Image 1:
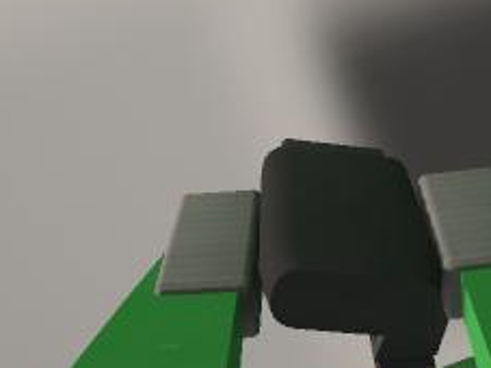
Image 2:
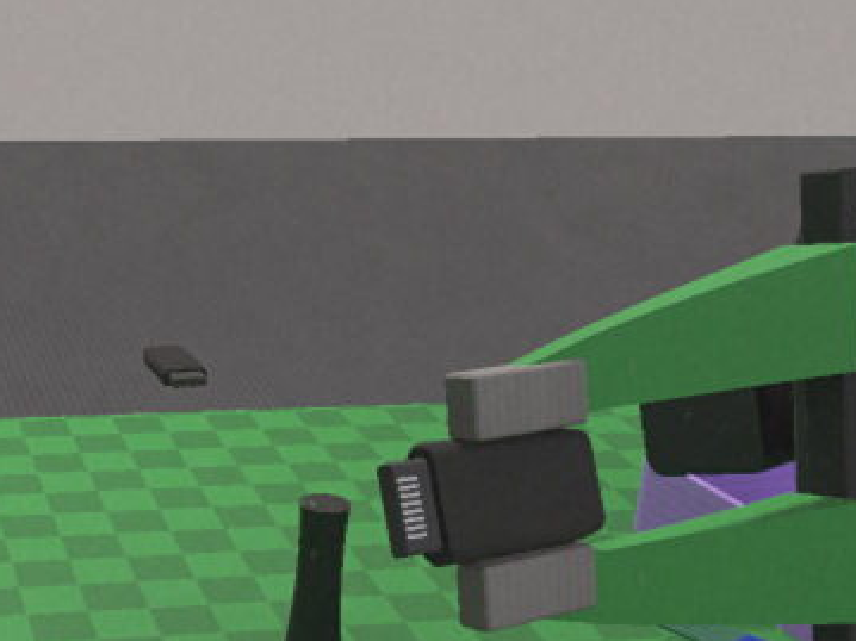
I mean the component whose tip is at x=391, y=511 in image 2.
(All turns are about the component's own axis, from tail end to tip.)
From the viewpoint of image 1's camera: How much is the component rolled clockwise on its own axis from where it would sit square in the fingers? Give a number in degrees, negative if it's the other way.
13
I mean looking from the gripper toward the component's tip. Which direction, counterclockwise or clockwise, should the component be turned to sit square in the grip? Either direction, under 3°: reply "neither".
counterclockwise
